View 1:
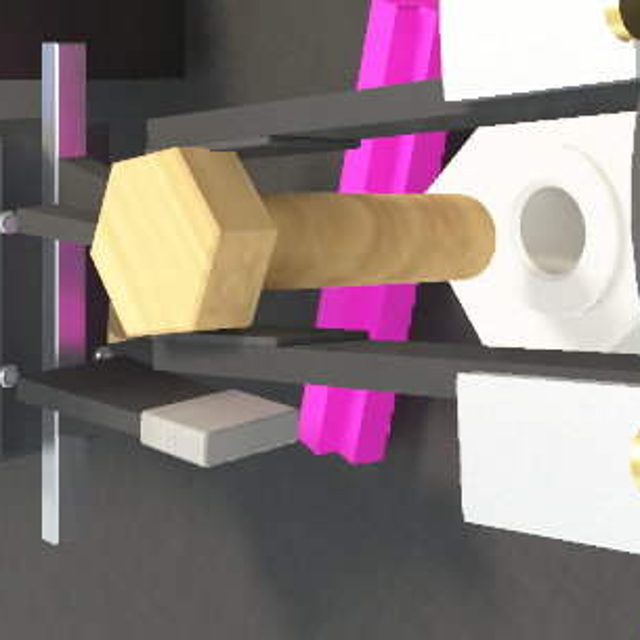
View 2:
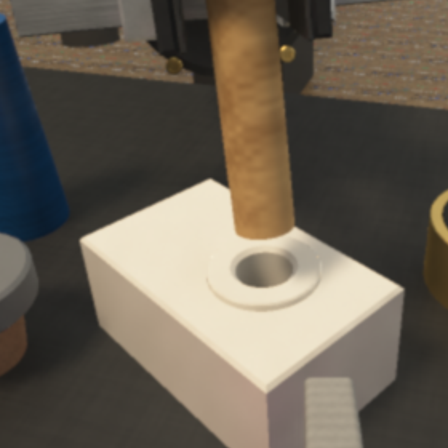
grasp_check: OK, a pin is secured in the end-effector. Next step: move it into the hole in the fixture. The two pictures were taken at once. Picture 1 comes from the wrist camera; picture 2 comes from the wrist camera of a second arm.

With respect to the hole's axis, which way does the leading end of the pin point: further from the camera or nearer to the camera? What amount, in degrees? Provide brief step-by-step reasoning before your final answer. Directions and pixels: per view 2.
If it were straight, the pin would be seen about 55° from end-on
It's seen about 66° from end-on
Its tail end leans 66 - 55 = 11° further from the camera, so its leading end points nearer to the camera
Answer: nearer, 11 deg

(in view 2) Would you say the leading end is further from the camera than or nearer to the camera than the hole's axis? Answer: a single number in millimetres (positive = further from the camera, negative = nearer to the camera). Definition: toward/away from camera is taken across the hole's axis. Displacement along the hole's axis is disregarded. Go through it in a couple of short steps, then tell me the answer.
View 2: leading end at (264, 227), hole at (263, 265)
View 1: leading end at (460, 237), hole at (546, 230)
Let g be the gap along the axis, d the offset away from view 2's camera, and s the offset to the right in view 2
s ≈ 0.6 mm
In view 2 it looks 8.2 mm out along the axis: 0.79 g + 0.62 d = 8.2
In view 1 it looks 12.2 mm out along the axis: 0.71 g - 0.7 d + 0.09 s = 12.2
Solving: g = 13.4 mm, d = -3.8 mm
Answer: -3.8

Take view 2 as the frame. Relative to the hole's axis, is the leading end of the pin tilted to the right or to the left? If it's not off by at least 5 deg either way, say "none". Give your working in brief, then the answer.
Leading end at (264, 227)
30 mm back along its center line: (249, 87)
If it were straight, that would be at (258, 95)
The difference has a component of 8.7 px to the left
At about 5.22 px/mm, that's 8.7 / 5.22 = 1.7 mm
Its tail end leans asin(1.7 / 30) = 3° that way, so its leading end points to the right
Answer: none
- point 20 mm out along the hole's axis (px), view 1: (443, 237)
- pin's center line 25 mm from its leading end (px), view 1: (345, 239)
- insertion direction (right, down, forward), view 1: [0.90, -0.02, 0.44]
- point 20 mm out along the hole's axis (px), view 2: (260, 191)
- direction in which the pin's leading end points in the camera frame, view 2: [0.08, 0.93, 0.36]
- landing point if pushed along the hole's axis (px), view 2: (267, 276)
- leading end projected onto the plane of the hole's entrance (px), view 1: (527, 232)

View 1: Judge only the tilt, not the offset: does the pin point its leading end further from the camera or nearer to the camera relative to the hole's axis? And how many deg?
further, 11 deg

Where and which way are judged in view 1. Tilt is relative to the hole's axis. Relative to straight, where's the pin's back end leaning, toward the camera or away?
It's leaning toward the camera.
